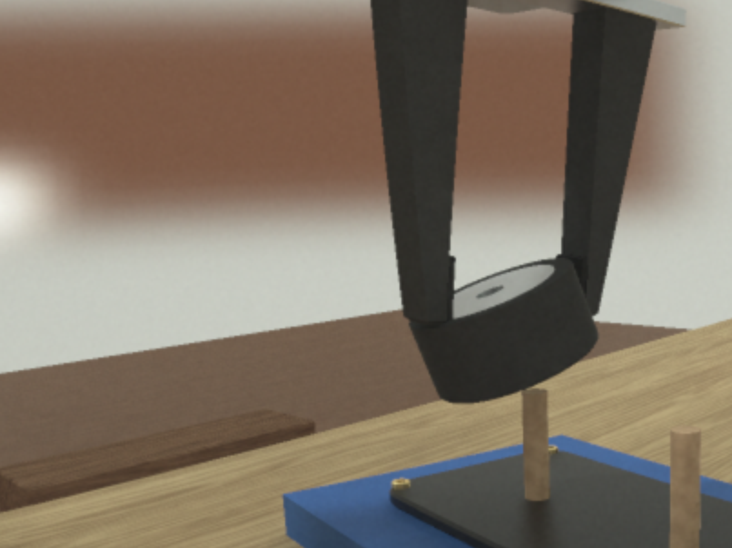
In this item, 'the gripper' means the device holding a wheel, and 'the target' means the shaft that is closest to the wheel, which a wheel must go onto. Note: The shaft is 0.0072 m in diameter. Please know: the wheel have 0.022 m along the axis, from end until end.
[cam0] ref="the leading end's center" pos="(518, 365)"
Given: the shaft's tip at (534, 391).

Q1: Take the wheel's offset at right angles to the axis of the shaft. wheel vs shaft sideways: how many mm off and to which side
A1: 4.1 mm, left
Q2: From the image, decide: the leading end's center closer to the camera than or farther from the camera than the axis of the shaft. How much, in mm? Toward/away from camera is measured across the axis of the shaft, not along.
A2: Can't tell exactly from this view: probably between 12.0 mm closer and 2.0 mm closer. A closer look or another angle would help.
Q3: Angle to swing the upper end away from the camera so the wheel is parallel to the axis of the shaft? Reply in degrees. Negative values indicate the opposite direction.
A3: +6
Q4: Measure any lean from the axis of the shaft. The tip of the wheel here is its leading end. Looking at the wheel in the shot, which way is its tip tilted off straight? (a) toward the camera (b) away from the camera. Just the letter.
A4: b
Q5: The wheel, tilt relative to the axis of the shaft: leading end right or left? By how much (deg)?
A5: 19 degrees right
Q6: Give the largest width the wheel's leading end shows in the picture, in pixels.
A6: 171
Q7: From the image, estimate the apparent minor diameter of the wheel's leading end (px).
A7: 48
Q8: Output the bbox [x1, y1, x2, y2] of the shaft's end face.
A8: [521, 388, 547, 394]
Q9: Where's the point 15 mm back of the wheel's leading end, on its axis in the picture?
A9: (498, 314)
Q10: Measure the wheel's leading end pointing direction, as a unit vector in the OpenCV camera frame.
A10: [0.34, 0.92, 0.21]
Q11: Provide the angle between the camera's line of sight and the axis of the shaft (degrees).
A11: 77
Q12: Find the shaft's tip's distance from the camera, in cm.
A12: 26.6 cm
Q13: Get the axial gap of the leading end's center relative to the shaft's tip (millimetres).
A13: 8.4
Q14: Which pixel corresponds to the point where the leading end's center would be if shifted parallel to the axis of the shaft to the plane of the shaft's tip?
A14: (519, 395)
